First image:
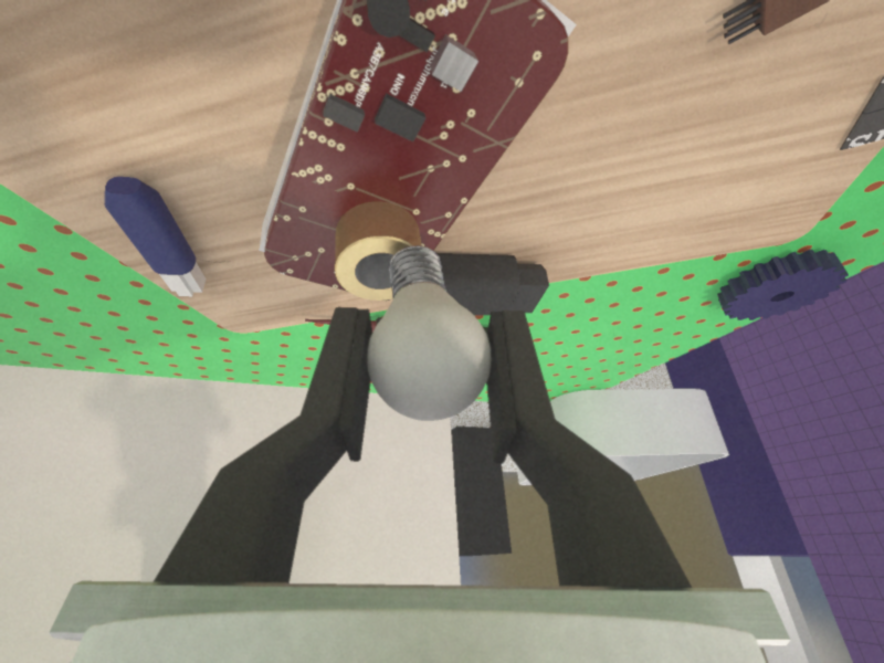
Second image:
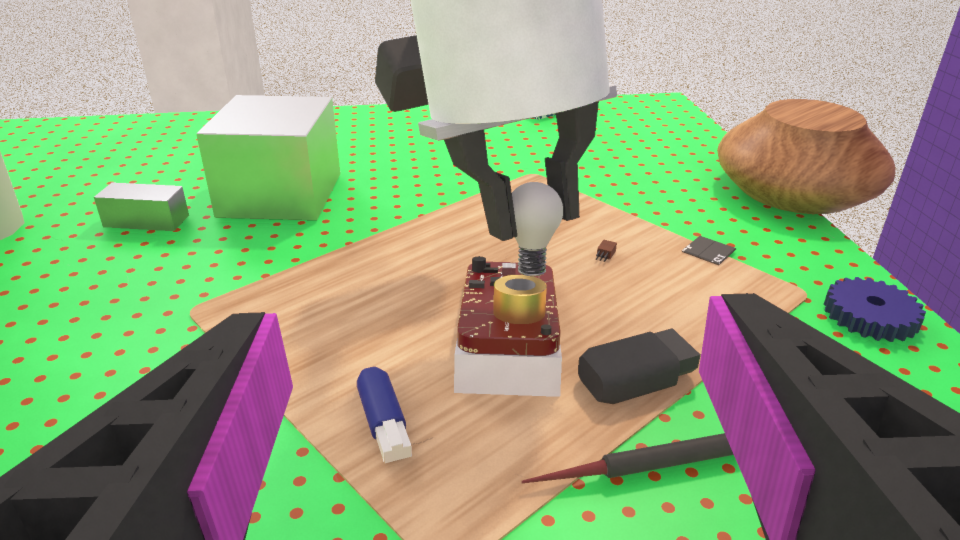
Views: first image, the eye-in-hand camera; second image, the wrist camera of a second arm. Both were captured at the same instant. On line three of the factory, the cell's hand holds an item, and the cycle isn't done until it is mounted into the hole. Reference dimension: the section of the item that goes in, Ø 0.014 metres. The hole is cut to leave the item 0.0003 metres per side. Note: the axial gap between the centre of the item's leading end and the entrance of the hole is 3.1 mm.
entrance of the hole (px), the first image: (381, 271)
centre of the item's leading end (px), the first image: (414, 263)
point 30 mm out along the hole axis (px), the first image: (388, 361)
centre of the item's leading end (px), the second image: (531, 271)
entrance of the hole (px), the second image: (520, 284)
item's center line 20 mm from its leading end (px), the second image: (533, 232)
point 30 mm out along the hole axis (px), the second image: (522, 224)
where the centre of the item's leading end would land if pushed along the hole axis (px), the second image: (531, 277)
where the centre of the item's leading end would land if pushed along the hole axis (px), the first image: (413, 255)
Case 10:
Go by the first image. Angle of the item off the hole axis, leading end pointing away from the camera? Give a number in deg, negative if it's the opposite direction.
1
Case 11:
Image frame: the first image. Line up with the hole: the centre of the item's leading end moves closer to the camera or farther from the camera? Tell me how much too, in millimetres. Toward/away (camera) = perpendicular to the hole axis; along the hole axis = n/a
5 mm farther
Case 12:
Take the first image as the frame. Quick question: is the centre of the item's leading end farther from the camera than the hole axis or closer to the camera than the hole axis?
closer
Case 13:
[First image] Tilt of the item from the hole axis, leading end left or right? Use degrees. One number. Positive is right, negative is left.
0
